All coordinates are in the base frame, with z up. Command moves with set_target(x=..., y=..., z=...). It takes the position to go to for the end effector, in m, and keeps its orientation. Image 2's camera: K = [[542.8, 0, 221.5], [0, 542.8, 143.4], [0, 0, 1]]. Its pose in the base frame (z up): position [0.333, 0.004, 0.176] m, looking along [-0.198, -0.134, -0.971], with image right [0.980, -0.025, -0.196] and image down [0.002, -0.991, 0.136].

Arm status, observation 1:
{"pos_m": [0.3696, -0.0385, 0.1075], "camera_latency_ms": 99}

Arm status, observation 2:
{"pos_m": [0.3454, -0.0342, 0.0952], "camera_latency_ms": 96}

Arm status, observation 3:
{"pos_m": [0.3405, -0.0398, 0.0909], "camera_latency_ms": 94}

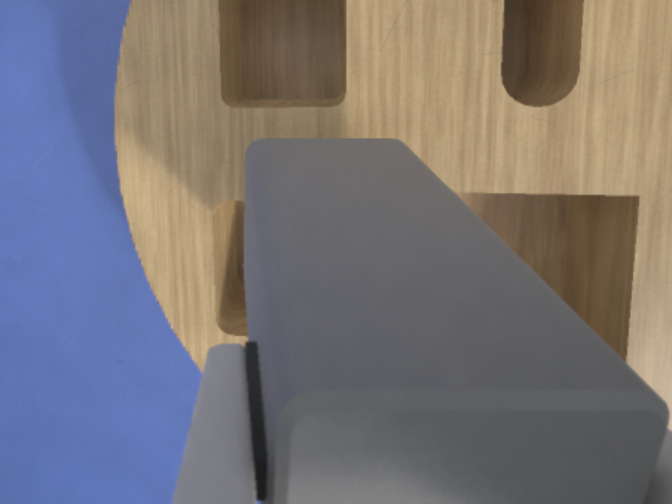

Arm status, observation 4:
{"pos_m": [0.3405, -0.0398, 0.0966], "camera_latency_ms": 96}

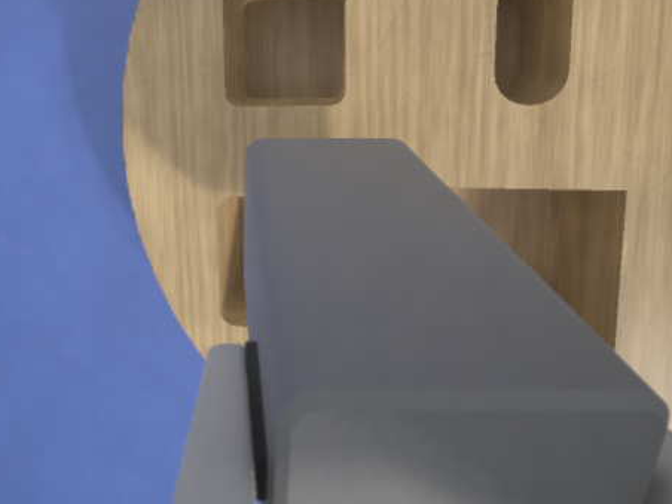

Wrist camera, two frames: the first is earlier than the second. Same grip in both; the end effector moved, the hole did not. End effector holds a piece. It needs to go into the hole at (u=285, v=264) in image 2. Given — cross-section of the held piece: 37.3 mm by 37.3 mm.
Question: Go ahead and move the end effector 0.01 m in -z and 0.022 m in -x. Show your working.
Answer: Now at [0.3405, -0.0398, 0.0966]
Move by [-0.0220, 0.0000, -0.0100]
x: 0.3405 - 0.0220 = 0.3185
y: -0.0398 + 0.0000 = -0.0398
z: 0.0966 - 0.0100 = 0.0866
Final answer: set_target(x=0.3185, y=-0.0398, z=0.0866)
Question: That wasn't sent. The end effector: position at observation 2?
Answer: [0.3454, -0.0342, 0.0952]
